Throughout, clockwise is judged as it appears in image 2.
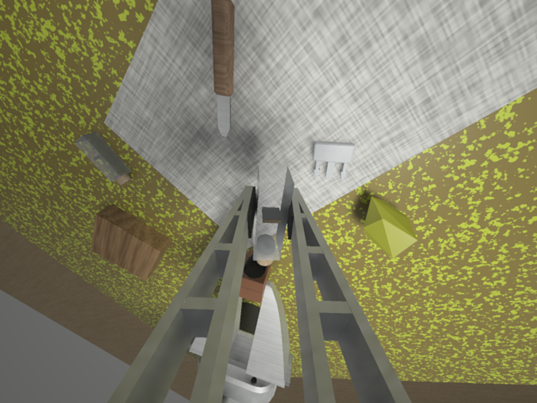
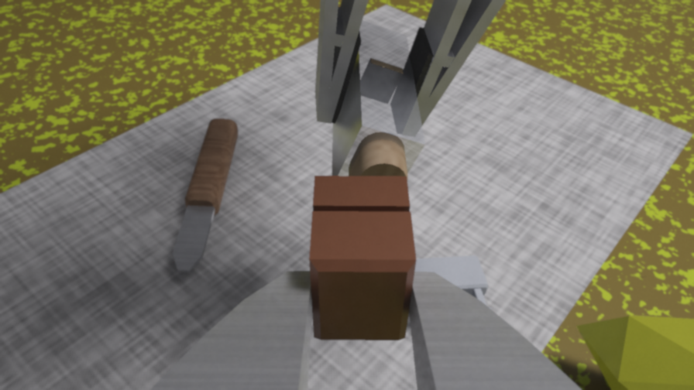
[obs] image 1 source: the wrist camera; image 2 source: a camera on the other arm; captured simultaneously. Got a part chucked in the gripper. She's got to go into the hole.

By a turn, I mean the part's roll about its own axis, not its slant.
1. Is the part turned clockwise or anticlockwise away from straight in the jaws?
clockwise

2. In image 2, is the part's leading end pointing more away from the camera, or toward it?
toward

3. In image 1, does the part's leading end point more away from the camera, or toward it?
away
